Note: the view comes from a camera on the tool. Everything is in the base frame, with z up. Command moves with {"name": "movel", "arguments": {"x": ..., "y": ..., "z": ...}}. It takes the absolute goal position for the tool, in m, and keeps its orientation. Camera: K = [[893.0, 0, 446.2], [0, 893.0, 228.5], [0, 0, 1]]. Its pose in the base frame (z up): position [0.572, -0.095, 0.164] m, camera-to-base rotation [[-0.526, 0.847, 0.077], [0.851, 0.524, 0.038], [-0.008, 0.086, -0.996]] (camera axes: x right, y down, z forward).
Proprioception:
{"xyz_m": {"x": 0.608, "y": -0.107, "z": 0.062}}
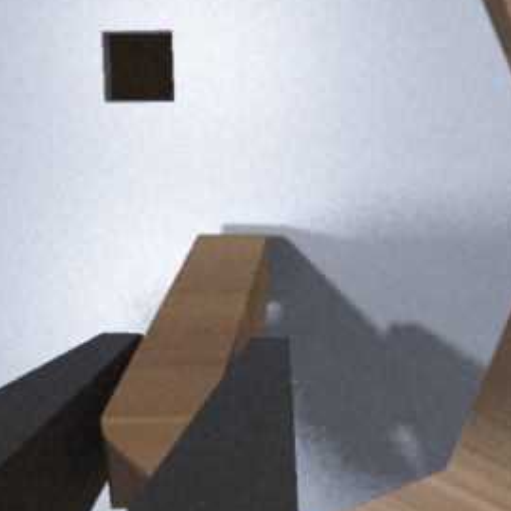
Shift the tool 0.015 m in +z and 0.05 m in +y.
{"name": "movel", "arguments": {"x": 0.608, "y": -0.057, "z": 0.077}}
